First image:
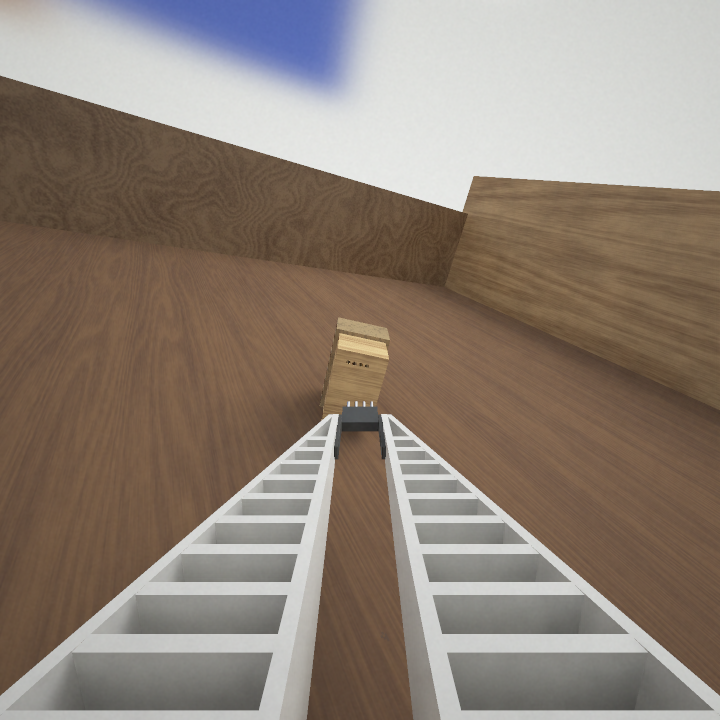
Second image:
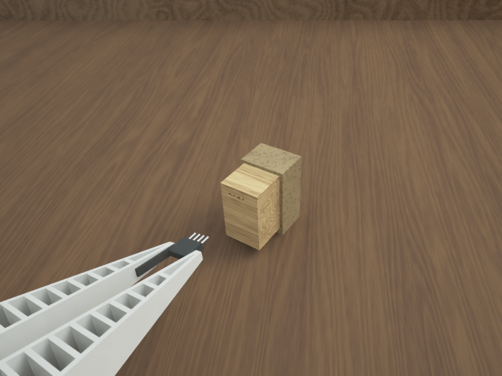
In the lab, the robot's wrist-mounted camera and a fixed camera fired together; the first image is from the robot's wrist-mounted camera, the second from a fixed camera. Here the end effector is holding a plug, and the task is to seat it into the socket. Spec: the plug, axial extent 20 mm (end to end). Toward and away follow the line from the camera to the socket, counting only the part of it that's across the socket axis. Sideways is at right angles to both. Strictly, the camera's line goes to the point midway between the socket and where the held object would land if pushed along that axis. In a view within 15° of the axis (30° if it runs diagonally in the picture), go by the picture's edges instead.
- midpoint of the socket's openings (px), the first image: (357, 364)
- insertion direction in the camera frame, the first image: [-0.01, -0.38, 0.92]
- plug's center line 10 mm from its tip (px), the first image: (359, 414)
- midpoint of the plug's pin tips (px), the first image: (359, 402)
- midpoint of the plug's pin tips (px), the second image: (201, 235)
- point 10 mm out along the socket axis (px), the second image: (227, 205)
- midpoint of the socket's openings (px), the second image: (236, 197)
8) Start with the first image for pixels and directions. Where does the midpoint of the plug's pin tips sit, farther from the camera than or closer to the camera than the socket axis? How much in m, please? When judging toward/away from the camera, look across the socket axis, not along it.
0.0030 m farther
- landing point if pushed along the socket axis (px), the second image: (238, 201)
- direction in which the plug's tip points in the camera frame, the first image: [0.00, -0.39, 0.92]
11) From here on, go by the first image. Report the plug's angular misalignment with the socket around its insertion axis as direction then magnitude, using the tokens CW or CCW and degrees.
CCW 13
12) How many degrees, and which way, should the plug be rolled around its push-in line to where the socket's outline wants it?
13° clockwise.
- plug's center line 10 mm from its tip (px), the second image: (190, 245)
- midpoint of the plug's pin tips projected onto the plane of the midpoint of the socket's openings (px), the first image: (359, 369)
